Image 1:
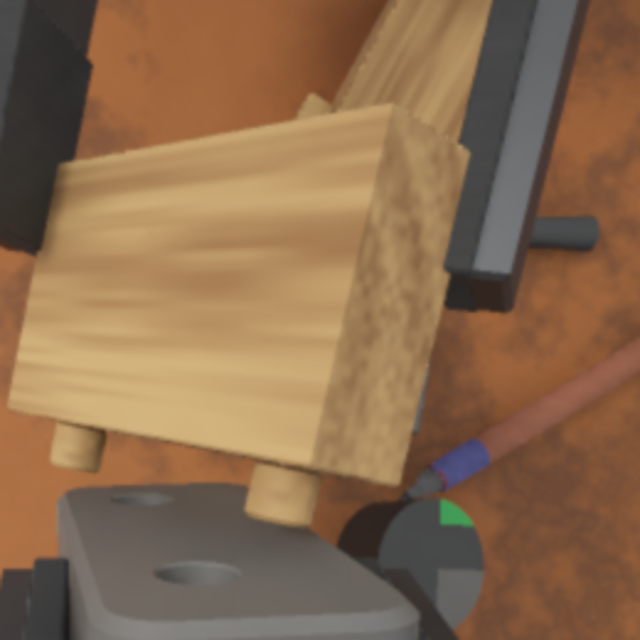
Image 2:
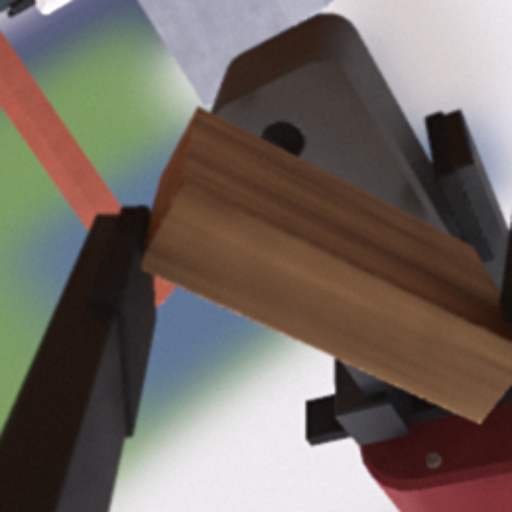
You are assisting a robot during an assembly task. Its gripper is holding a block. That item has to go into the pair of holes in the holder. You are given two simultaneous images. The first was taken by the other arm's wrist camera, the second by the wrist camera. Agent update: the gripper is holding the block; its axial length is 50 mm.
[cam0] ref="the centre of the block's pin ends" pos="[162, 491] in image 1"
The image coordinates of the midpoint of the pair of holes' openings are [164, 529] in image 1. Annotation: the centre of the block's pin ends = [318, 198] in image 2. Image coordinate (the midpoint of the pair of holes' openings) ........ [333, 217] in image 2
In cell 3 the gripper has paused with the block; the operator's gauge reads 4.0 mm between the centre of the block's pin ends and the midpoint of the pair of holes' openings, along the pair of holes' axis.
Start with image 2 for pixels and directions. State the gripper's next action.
Swing the block's rear end 8° left and 12° farther from the camera, pivoting on its leading end. Roll it 30° clockwise, as seen from its rear end. Shift the block 4 mm right and 8 mm farther from the camera. Then guide it straight in.

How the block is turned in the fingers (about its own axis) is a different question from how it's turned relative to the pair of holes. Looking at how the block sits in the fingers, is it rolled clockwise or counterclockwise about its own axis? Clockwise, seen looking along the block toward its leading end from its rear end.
Clockwise
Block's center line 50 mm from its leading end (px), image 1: [233, 160]
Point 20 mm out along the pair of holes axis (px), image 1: [164, 390]
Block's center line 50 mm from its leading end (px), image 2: [343, 312]
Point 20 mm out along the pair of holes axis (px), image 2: [328, 271]
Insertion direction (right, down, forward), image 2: [0.11, -0.57, 0.82]
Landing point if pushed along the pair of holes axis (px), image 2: [319, 188]
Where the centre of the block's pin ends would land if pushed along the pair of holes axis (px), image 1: [162, 517]

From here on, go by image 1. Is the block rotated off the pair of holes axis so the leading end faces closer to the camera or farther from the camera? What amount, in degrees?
Closer, 8°

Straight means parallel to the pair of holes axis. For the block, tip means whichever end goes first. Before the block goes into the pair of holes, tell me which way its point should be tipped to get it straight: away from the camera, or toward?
Away
